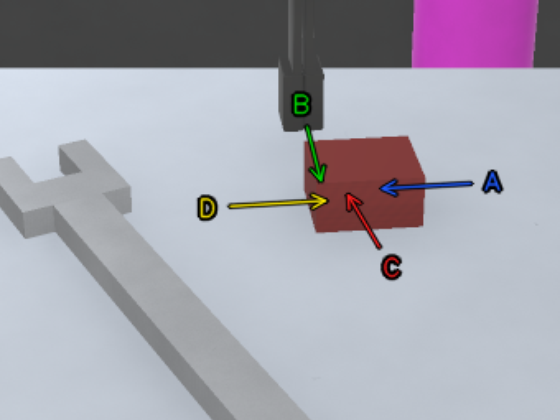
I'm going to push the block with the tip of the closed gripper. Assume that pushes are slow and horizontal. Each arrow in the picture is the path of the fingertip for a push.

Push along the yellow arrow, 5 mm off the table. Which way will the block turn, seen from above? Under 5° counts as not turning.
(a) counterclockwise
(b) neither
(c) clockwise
b
